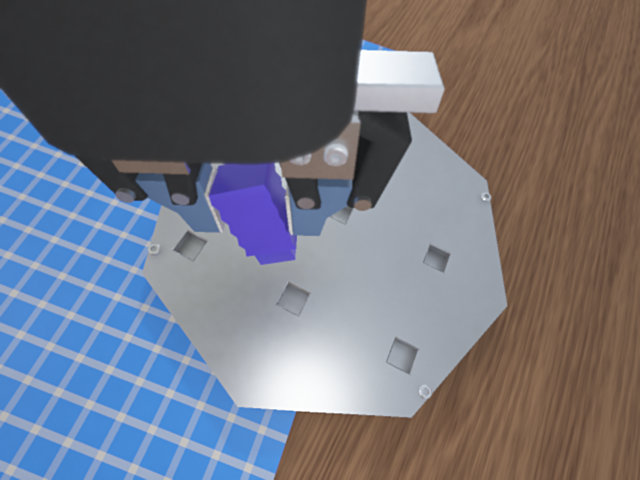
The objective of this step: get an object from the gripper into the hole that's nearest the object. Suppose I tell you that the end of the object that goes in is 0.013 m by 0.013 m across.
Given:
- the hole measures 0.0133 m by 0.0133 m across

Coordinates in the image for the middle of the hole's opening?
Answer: x=293, y=298

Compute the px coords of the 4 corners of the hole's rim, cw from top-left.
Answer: x=288, y=282, x=309, y=293, x=298, y=315, x=276, y=303

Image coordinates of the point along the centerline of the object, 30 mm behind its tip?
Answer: x=247, y=188

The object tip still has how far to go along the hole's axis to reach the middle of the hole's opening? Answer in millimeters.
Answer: Unclear when looking along the axis: about 50 to 69 mm. A look from the side would help.

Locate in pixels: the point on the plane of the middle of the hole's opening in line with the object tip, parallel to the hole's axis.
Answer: x=280, y=290

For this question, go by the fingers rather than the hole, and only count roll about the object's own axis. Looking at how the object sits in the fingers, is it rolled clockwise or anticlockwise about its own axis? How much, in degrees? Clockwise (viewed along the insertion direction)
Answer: anticlockwise, 2°

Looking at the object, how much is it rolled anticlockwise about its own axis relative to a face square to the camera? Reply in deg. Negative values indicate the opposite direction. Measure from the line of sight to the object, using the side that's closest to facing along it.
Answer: -26

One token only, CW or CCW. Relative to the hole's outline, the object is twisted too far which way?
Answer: CCW

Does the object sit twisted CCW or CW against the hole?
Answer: It sits twisted 27° CCW.

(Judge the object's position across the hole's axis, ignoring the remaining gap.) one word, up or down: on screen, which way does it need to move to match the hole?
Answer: down

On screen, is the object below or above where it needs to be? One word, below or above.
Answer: above

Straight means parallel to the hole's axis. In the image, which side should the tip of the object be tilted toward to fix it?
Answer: Left

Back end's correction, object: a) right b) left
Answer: a

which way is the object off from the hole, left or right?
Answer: left

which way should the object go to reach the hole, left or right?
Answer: right

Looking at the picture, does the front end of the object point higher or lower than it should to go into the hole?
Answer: lower

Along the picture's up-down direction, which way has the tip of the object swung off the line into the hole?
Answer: Downward
